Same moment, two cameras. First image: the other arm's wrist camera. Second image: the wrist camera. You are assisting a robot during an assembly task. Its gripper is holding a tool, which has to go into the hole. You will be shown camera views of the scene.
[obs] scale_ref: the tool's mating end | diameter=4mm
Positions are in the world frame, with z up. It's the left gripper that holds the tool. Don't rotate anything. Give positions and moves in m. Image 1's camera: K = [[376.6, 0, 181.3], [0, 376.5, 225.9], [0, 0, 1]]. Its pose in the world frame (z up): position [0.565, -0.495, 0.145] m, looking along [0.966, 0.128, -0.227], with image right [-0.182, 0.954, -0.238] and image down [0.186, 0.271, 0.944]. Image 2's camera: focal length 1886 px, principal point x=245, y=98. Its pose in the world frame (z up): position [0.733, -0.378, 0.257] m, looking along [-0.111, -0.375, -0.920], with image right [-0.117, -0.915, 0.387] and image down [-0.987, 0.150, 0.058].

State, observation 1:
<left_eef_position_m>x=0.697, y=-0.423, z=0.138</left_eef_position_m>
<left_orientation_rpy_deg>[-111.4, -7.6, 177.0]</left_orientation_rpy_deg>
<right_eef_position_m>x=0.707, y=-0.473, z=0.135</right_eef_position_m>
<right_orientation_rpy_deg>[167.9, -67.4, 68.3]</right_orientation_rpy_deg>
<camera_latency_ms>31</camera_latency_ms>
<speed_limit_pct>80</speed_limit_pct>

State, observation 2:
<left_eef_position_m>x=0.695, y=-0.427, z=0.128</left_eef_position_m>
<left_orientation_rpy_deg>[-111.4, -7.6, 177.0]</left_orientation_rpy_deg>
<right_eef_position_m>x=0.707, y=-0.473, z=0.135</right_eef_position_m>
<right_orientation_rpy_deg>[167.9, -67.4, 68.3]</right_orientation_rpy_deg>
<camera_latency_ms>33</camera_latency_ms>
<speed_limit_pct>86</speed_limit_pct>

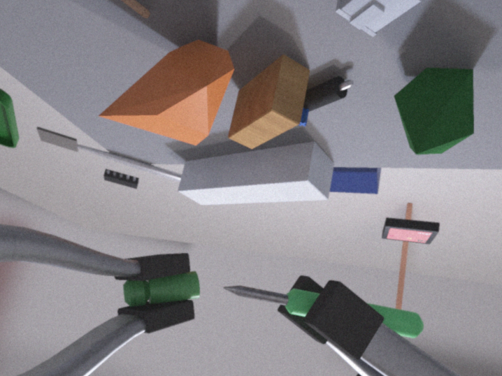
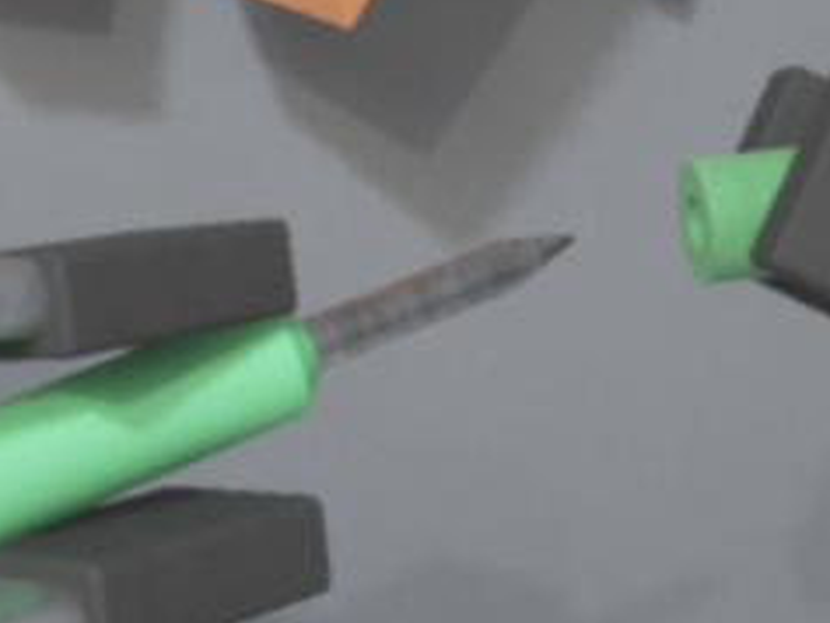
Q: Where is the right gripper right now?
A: x=0.707, y=-0.473, z=0.135
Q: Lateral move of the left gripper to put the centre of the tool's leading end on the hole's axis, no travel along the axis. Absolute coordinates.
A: x=0.694, y=-0.428, z=0.126
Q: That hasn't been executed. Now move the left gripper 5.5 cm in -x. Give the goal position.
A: x=0.640, y=-0.427, z=0.128
